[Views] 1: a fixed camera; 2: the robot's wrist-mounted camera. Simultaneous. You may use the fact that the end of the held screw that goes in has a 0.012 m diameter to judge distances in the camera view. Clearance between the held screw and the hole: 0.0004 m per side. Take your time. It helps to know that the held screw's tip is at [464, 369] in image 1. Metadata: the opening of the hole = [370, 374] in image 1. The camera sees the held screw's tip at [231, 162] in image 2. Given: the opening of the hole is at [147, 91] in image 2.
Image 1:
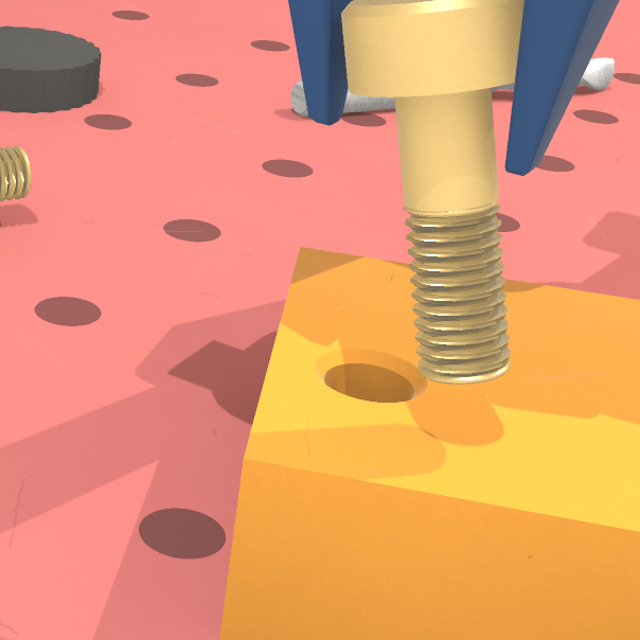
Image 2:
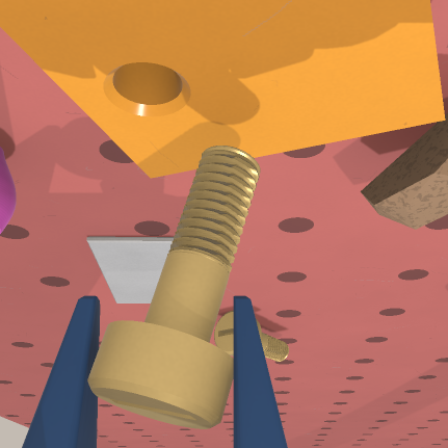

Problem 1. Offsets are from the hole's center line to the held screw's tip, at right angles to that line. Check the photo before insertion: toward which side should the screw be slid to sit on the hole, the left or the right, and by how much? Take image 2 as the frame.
The left, 16.1 mm
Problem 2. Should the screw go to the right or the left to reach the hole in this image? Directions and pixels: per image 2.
The left
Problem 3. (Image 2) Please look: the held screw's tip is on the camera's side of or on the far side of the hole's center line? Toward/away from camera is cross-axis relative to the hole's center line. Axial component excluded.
Far side
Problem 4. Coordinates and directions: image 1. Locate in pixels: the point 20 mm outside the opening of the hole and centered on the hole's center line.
[392, 245]
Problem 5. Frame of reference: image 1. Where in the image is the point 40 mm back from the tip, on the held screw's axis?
[440, 63]
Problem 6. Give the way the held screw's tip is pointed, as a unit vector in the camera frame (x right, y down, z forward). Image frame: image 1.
[0.13, 0.96, 0.23]
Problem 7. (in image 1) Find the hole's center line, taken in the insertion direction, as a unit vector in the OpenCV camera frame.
[-0.07, 0.92, 0.39]
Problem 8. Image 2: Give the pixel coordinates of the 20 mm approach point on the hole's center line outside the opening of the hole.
[141, 187]
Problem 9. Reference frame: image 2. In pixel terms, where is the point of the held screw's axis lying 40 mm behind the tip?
[168, 359]
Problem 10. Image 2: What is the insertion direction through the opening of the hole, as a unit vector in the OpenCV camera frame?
[0.00, -0.93, 0.36]
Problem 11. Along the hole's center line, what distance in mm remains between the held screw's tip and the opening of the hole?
9.9 mm
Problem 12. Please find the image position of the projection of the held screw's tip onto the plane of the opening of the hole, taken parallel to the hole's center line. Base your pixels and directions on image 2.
[231, 118]
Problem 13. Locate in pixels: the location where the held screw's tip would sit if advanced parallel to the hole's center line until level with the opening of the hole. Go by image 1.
[451, 435]
